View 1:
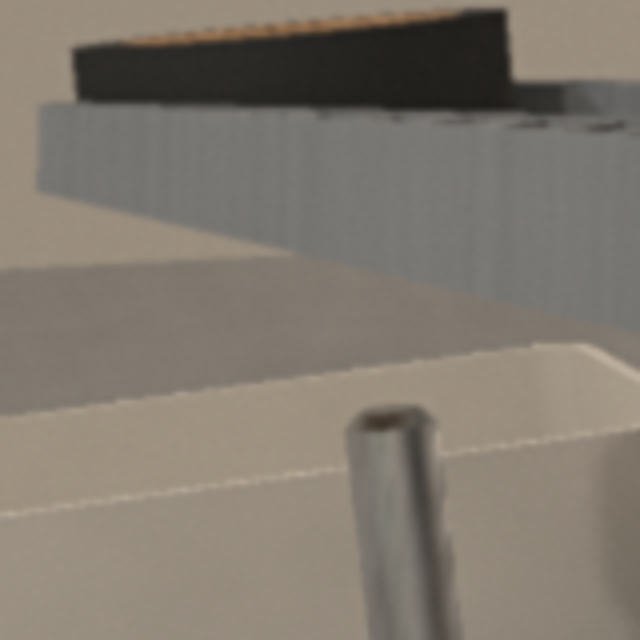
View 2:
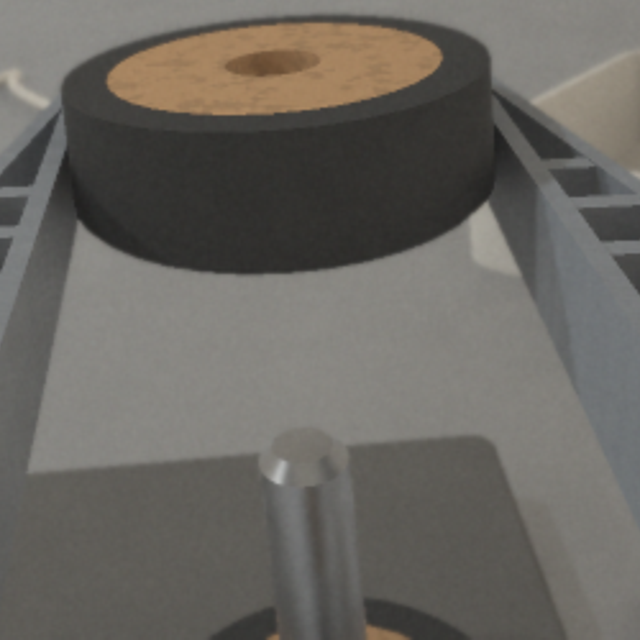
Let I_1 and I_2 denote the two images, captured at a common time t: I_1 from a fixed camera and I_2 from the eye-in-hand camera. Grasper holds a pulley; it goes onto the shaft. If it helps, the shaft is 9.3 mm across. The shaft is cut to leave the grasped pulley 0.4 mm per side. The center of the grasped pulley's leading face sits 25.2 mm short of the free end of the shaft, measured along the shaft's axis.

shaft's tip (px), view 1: (389, 408)
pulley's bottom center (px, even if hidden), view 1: (301, 160)
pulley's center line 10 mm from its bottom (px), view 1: (292, 61)
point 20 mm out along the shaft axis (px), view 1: (365, 209)
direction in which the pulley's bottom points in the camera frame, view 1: [0.09, 0.99, 0.05]
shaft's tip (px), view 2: (302, 444)
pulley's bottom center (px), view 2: (282, 183)
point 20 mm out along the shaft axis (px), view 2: (282, 262)
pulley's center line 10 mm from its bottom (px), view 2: (275, 93)
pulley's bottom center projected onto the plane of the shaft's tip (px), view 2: (305, 400)
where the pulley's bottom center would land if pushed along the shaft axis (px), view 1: (330, 407)

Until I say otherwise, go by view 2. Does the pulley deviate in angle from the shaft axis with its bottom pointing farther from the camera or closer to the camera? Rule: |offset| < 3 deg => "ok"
ok

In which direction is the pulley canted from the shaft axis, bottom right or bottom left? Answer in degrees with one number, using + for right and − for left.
-1

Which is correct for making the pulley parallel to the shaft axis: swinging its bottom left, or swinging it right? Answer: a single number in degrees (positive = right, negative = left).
1

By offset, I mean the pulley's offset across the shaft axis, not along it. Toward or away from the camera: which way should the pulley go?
Toward the camera

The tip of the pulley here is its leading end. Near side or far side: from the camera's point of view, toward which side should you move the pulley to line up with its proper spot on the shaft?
Near side
